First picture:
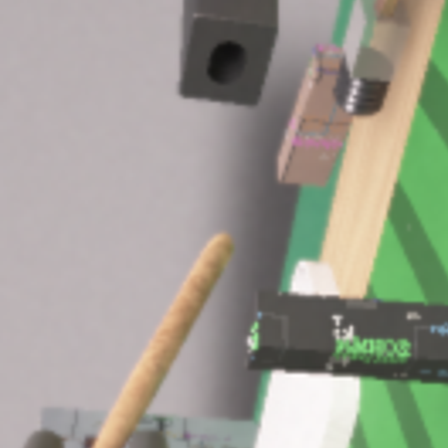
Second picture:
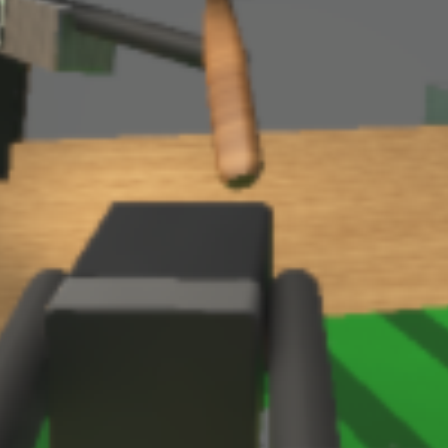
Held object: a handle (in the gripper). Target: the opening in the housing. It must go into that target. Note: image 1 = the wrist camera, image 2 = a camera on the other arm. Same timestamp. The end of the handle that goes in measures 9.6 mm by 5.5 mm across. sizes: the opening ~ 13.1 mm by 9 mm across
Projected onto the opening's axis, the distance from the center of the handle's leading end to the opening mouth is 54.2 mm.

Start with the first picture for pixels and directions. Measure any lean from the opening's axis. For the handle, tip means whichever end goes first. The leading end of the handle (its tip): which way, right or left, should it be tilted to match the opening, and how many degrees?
Left, 18°
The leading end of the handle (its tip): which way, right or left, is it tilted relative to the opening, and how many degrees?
Right, 18°
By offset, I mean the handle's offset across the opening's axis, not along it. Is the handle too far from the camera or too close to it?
Too far from the camera, by 4.1 mm.
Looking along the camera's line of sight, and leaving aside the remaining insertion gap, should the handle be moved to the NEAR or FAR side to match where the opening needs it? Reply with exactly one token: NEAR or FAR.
NEAR
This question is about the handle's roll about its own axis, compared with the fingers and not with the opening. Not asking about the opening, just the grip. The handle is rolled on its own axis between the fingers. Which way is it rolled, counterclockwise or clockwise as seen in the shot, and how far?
Clockwise, 27°
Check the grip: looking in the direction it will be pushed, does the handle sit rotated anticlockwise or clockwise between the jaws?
It sits rotated clockwise between the jaws.
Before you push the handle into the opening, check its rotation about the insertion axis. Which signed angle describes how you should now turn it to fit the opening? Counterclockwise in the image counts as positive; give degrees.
+17°
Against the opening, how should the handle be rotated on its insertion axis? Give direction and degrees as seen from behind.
Anticlockwise 17°
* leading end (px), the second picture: (241,182)
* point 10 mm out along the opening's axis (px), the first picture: (226,91)
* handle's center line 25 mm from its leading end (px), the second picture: (232,114)
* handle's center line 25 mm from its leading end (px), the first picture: (183,313)
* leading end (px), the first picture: (223,242)
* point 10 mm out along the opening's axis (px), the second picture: (198,247)
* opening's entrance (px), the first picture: (226,63)
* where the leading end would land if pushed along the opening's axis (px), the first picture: (225,77)
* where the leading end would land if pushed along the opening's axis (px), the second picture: (218,270)
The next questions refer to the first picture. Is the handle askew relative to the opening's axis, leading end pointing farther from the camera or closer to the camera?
farther
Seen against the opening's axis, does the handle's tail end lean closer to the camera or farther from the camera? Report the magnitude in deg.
12° closer
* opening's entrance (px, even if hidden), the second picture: (192,266)
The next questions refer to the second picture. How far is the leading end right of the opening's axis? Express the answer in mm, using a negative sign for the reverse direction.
4.0
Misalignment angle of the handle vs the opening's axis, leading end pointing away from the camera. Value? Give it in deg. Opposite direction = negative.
18
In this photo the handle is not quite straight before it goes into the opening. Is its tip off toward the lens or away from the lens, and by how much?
Away from the lens, 18°
